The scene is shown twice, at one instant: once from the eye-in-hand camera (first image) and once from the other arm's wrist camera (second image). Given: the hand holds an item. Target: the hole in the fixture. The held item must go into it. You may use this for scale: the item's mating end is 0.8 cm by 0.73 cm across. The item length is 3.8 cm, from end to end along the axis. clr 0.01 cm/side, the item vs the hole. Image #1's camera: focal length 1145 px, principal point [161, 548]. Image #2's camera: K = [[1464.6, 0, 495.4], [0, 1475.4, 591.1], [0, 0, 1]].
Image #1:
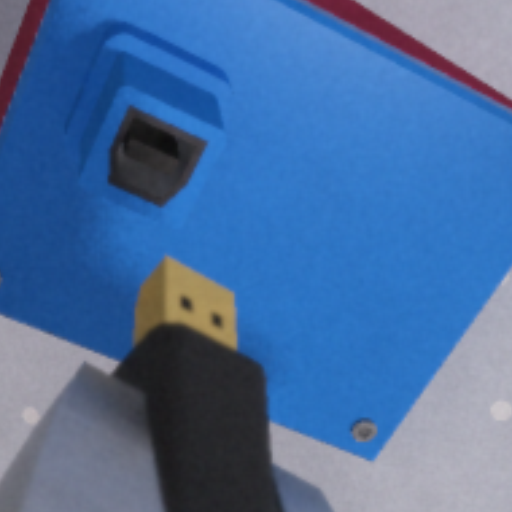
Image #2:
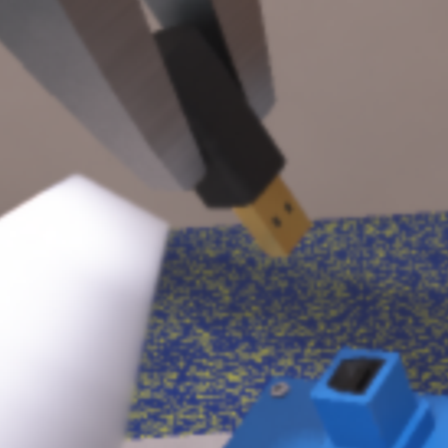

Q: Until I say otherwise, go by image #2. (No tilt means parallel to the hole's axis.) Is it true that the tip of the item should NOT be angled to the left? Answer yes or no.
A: no
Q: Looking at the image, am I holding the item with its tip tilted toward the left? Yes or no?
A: No
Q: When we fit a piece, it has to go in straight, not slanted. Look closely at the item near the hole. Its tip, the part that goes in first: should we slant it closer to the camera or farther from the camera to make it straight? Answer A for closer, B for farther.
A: B
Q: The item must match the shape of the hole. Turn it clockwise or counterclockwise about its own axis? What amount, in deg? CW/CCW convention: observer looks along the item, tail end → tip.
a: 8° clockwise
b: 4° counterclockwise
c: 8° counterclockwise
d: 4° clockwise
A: c
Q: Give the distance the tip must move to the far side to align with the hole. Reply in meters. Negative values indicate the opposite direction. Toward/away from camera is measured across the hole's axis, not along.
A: 0.0010
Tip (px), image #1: [179, 297]
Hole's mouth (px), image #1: [151, 160]
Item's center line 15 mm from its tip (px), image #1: [179, 407]
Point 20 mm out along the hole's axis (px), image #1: [158, 231]
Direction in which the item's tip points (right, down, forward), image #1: [0.01, -0.79, 0.61]
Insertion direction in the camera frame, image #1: [-0.04, -0.63, 0.77]
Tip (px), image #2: [286, 241]
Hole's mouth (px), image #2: [354, 375]
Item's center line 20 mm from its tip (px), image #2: [220, 146]
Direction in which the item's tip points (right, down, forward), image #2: [0.45, 0.62, 0.64]
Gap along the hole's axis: 0.0319 m
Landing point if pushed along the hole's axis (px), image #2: [345, 382]
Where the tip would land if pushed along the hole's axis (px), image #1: [164, 173]
